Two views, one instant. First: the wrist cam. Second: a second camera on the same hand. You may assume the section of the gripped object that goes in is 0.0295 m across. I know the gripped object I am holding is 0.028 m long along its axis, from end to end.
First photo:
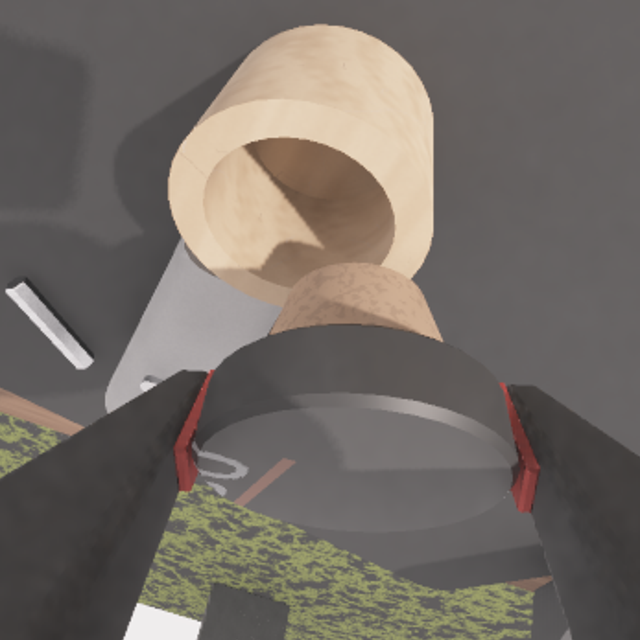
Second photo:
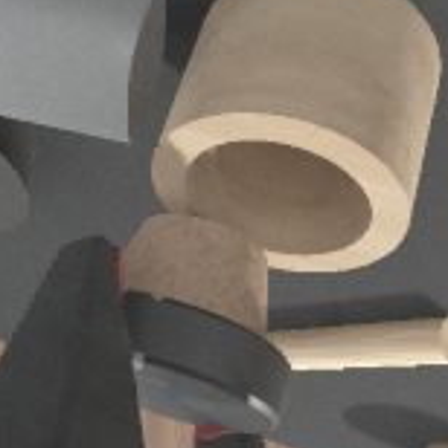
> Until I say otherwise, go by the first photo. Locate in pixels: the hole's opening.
(297, 223)
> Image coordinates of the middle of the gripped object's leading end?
(356, 309)
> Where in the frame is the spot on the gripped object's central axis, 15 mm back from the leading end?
(353, 391)
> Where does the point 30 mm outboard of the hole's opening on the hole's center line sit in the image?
(240, 395)
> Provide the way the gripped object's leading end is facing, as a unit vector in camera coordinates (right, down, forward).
[0.07, -0.68, 0.73]
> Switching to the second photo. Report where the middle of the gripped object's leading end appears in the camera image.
(204, 247)
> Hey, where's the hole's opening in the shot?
(275, 203)
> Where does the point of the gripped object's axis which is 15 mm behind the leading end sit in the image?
(179, 324)
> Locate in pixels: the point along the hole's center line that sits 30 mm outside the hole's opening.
(225, 374)
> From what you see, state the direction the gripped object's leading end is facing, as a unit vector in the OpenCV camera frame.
[0.29, -0.92, 0.27]
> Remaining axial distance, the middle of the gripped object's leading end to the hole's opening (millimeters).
2.3 mm
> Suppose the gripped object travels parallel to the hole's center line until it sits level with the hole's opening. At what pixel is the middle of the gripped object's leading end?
(207, 236)
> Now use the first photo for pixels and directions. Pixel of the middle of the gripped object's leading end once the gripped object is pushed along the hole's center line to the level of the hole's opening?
(357, 299)
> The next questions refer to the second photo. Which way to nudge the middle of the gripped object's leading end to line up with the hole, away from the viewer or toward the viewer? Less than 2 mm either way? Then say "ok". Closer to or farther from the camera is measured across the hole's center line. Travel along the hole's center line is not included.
Toward
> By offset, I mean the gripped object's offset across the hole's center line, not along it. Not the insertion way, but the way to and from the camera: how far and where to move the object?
16.1 mm closer to the camera
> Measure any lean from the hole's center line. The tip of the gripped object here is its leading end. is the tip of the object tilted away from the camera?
no
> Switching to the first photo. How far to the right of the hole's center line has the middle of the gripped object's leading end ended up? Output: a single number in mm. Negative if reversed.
12.3
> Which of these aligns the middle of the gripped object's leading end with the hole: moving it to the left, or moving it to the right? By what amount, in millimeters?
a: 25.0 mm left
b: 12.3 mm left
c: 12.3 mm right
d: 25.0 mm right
b
